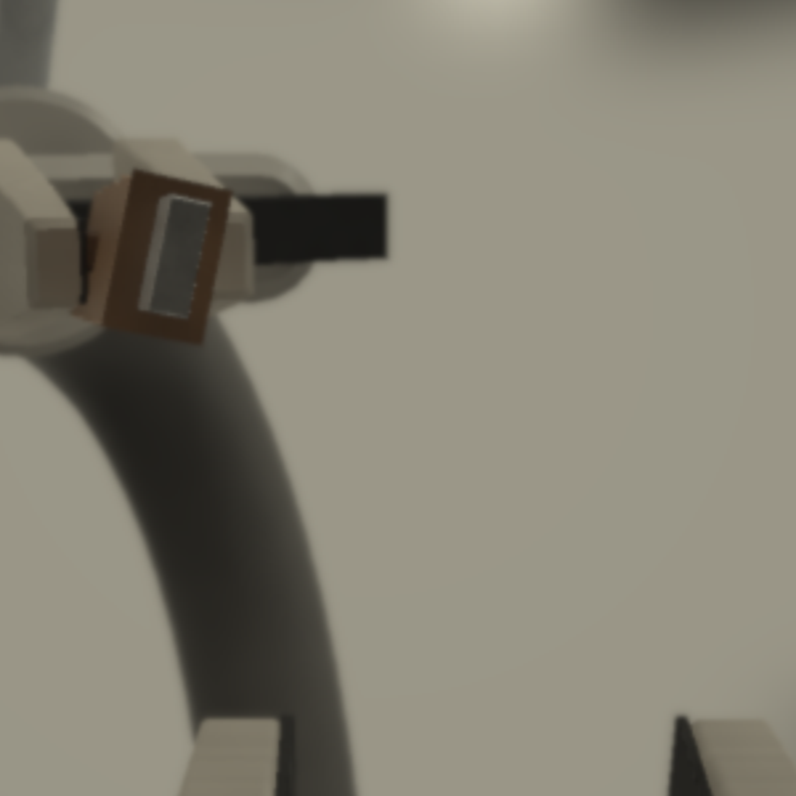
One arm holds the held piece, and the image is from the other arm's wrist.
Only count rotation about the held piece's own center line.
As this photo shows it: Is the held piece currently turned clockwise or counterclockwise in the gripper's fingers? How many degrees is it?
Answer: clockwise, 14°

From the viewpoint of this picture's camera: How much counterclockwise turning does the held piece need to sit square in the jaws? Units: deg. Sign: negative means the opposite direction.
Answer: 14

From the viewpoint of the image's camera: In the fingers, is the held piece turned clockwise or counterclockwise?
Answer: clockwise

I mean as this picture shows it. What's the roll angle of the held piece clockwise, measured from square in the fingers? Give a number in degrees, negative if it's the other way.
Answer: 14
